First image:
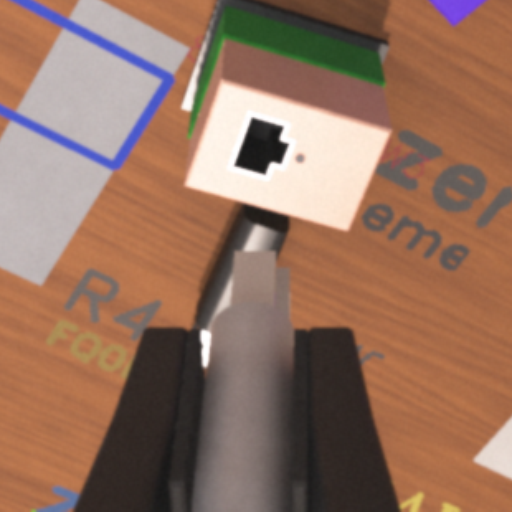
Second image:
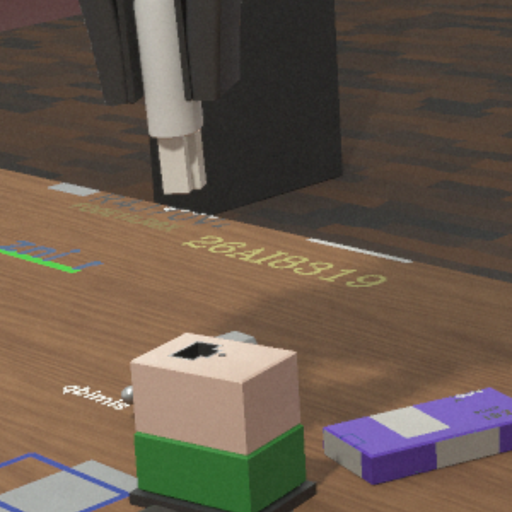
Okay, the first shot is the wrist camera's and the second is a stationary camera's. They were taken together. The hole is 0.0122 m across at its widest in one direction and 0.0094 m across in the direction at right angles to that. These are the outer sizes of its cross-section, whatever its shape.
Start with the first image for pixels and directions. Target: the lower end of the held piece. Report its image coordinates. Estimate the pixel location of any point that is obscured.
(256, 279)
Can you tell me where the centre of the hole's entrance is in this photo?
(258, 146)
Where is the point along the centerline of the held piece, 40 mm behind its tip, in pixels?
(245, 466)
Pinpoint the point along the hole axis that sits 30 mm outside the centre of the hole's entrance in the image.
(257, 230)
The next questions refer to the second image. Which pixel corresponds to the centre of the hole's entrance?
(195, 350)
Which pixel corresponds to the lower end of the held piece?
(183, 187)
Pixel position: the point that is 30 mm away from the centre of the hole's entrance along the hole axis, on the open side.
(187, 241)
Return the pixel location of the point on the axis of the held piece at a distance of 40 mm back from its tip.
(165, 34)
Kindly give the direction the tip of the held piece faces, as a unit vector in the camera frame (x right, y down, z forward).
[0.14, 0.95, 0.29]
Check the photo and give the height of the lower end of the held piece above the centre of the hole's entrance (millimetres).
44 mm
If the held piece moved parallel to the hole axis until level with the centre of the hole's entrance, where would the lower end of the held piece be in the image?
(194, 350)
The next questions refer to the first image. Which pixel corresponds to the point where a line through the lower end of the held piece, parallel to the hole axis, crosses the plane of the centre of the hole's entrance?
(257, 146)
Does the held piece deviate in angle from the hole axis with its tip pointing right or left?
Right
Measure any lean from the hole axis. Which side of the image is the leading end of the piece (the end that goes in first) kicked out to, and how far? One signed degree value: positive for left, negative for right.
-2°
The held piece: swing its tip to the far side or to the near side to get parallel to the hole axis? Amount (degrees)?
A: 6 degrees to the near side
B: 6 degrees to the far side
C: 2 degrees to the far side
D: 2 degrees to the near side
C
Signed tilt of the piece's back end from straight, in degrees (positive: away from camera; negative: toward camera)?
+2°
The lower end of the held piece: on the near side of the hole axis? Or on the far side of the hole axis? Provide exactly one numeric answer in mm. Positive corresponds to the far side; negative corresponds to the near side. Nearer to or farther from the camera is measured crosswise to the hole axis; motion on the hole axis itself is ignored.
0
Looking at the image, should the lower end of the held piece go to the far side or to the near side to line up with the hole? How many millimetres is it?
0 mm
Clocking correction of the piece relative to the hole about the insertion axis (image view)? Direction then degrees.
CW 19 deg
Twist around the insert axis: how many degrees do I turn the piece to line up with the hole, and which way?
19°, clockwise
